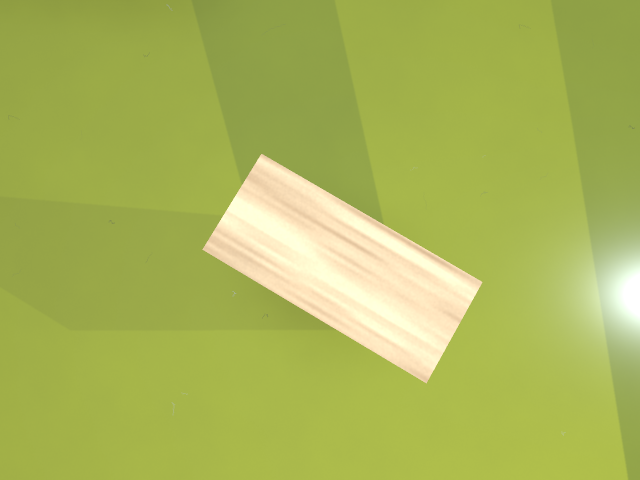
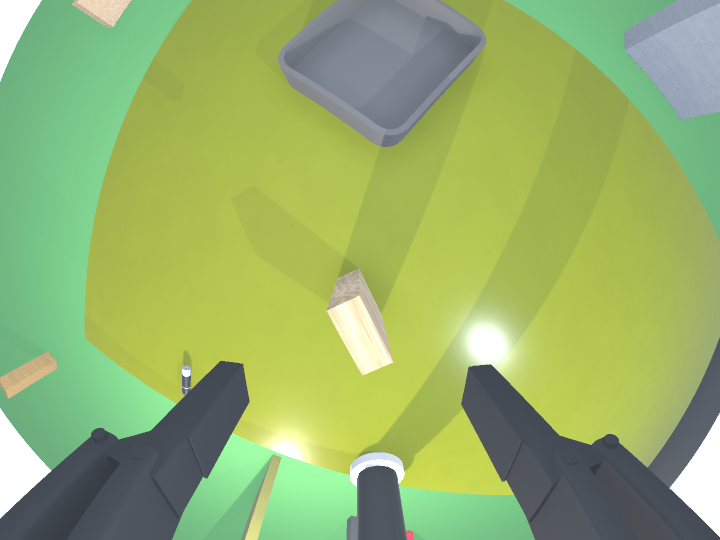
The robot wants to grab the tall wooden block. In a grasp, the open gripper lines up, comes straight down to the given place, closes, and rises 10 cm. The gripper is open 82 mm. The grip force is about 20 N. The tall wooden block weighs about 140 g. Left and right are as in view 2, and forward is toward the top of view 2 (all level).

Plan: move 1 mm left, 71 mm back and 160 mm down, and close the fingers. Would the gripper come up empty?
Yes.

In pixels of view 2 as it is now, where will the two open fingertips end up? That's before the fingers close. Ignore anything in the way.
(313, 357) and (397, 359)

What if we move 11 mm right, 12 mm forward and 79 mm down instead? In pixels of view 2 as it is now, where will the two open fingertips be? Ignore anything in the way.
(306, 298) and (438, 299)

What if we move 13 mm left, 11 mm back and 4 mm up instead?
(218, 408) and (431, 418)

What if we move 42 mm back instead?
(264, 458) and (448, 460)

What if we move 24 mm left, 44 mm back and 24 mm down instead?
(234, 423) and (389, 434)

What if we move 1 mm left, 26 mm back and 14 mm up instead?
(245, 455) and (461, 458)

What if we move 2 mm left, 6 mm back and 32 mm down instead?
(267, 358) and (437, 361)

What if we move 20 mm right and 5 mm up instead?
(294, 394) and (515, 386)
